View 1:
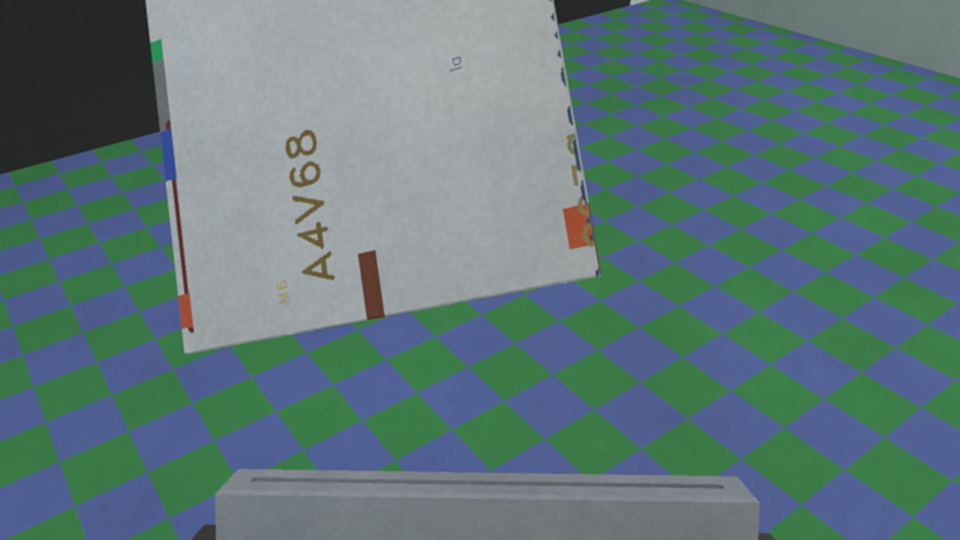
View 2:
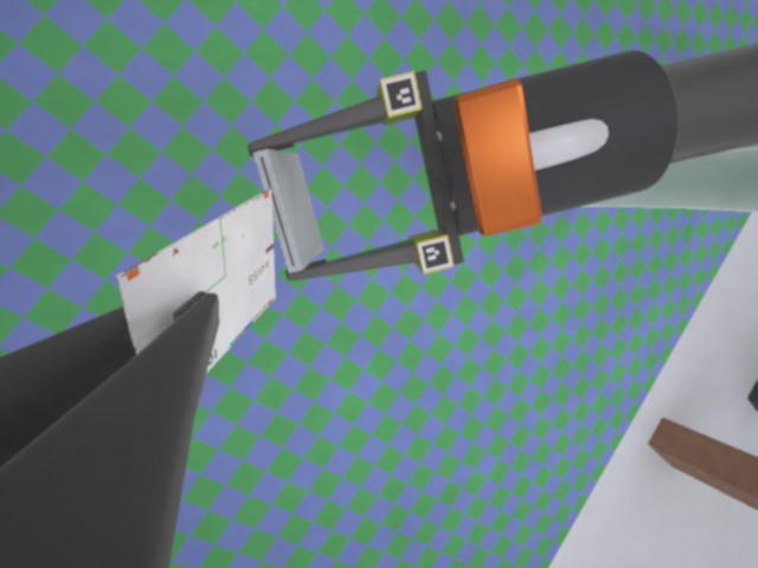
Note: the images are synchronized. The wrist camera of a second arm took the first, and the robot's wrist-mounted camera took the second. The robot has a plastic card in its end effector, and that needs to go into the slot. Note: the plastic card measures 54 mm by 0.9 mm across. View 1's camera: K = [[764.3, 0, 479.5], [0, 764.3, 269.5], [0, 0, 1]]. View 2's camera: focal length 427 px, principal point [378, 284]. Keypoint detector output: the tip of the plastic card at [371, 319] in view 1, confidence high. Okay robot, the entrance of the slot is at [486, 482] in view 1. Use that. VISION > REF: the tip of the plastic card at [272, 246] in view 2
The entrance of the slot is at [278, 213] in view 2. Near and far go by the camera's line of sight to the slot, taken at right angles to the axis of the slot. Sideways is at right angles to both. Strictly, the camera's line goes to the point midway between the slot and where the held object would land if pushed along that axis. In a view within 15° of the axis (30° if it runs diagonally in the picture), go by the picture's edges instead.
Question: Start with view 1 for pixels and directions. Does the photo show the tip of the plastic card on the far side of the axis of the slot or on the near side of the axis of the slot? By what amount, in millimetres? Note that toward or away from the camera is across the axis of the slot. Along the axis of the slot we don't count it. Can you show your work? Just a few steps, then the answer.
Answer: View 1: tip at [371, 319], slot at [486, 482]
View 2: tip at [272, 246], slot at [278, 213]
Let g be the gap along the axis, d the offset away from view 1's camera, and s the offset to the right in view 1
s ≈ -13.3 mm
In view 1 it looks 17.8 mm out along the axis: 0.93 g + 0.36 d + 0.03 s = 17.8
In view 2 it looks 7.4 mm out along the axis: 0.3 g + 0.95 d = 7.4
Solving: g = 18.9 mm, d = 1.8 mm
Final answer: Far side, 1.8 mm

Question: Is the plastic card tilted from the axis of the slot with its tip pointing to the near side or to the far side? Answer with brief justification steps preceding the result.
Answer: If it were straight, the plastic card would be seen about 81° from end-on
It's seen about 94° from end-on
Its tail end leans 94 - 81 = 13° to the far side, so its tip points to the near side
Final answer: Near side

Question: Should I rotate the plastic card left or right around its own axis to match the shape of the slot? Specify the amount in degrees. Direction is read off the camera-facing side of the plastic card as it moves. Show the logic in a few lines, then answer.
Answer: Across its tip, its midline runs from [195, 352] to [587, 278]
Matched to the slot, that would run from [150, 354] to [593, 284]
So it's rolled about 21° left
Final answer: Right, 21 degrees

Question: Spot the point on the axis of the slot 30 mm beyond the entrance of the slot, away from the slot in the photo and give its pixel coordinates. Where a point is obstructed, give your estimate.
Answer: [489, 222]

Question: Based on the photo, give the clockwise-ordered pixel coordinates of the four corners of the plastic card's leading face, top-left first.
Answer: [193, 352], [586, 278], [588, 278], [198, 352]

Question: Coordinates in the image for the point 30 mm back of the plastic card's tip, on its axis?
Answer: [336, 69]

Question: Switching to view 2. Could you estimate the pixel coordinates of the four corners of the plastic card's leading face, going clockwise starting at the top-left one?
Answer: [270, 191], [272, 191], [275, 295], [273, 295]

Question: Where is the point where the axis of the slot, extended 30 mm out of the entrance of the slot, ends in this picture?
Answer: [257, 220]

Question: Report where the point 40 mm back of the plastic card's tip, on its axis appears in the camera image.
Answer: [225, 286]

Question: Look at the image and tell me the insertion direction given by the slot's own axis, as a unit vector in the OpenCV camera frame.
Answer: [0.07, -0.26, 0.96]

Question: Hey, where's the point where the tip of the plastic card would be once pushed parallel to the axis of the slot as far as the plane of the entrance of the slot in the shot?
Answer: [284, 240]

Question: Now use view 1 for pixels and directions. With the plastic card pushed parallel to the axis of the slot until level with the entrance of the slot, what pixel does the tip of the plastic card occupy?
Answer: [371, 478]

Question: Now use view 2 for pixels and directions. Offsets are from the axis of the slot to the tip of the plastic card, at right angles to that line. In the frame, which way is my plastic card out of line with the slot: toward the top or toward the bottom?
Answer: bottom

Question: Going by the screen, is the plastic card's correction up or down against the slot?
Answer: The correction is up on the screen.

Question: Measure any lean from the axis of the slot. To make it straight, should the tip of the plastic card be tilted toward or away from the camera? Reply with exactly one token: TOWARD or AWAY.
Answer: AWAY
